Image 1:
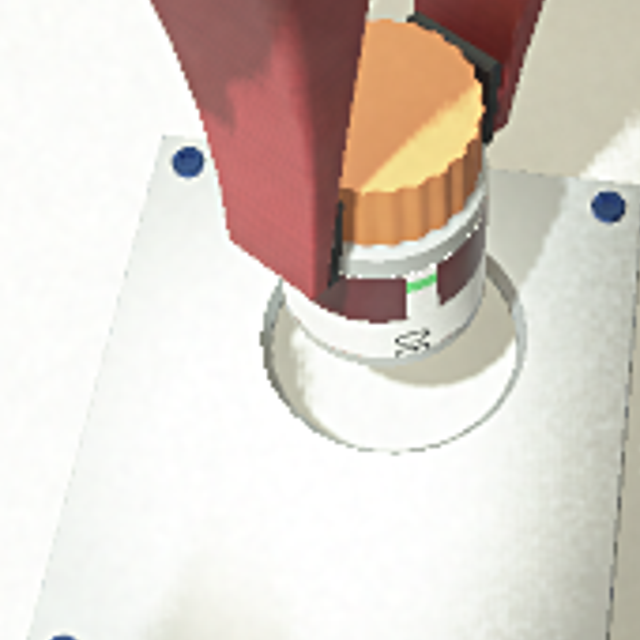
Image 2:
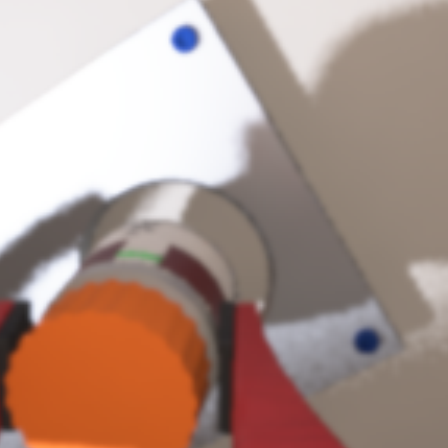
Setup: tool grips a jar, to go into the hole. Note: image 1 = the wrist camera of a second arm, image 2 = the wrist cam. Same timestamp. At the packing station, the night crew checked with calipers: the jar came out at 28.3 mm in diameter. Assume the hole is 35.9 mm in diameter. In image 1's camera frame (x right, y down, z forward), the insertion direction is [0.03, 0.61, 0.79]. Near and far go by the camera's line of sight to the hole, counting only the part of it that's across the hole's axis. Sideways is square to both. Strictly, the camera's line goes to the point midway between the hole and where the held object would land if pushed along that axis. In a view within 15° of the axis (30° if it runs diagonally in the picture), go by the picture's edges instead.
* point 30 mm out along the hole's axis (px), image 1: [387, 219]
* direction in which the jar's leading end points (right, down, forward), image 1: [0.03, 0.61, 0.79]
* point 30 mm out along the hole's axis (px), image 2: [140, 337]
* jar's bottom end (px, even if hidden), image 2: [162, 291]
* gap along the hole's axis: 12 mm
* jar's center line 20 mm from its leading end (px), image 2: [137, 335]
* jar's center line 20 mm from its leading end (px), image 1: [379, 206]
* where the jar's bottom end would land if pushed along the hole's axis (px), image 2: [174, 269]
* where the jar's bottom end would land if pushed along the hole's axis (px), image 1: [387, 328]
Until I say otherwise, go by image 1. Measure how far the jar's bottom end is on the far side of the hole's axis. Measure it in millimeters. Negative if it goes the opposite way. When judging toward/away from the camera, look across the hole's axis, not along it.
1
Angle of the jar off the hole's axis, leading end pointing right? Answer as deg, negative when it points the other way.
0.0
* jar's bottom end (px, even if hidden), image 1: [384, 285]
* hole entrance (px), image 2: [174, 276]
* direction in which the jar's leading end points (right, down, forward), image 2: [0.16, -0.36, 0.92]
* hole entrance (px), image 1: [393, 333]
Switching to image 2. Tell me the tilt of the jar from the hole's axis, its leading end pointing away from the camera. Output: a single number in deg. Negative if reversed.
-0.1
